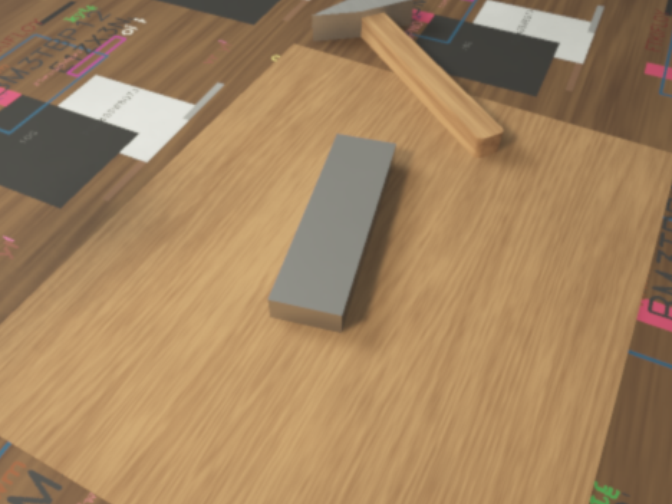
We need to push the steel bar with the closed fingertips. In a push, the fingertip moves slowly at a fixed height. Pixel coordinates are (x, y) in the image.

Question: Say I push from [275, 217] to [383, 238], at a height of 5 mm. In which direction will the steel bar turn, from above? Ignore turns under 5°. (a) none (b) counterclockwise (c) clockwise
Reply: b
